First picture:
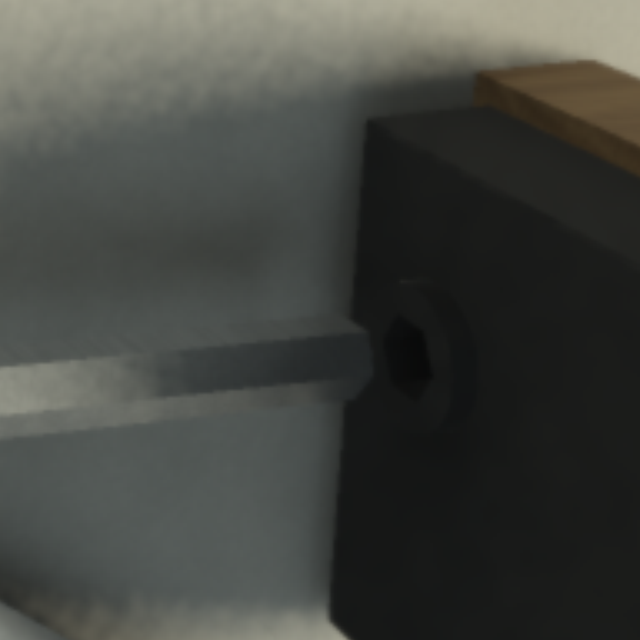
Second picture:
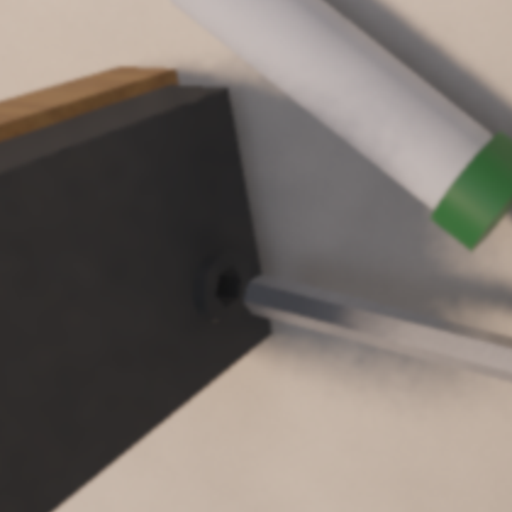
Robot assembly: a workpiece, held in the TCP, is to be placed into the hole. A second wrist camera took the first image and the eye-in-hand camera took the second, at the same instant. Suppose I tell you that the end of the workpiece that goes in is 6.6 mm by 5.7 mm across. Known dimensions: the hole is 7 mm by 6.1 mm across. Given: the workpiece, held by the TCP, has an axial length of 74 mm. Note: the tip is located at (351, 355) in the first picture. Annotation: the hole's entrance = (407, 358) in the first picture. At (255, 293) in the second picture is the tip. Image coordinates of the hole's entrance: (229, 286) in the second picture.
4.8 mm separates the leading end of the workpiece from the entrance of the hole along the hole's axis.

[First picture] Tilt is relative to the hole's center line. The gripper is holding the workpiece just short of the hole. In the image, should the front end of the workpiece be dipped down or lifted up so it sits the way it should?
up
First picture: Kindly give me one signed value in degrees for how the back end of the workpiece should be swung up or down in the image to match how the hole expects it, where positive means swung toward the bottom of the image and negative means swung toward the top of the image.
+2°
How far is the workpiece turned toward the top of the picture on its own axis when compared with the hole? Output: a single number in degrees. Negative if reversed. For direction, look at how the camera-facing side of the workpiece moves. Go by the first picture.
-3
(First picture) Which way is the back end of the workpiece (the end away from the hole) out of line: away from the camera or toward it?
Toward it
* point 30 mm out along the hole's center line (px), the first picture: (47, 408)
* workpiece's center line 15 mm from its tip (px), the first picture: (184, 373)
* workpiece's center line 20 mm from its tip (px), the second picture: (359, 320)
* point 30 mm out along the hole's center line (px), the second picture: (393, 304)
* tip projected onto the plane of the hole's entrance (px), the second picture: (230, 290)
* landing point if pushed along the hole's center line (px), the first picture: (406, 348)
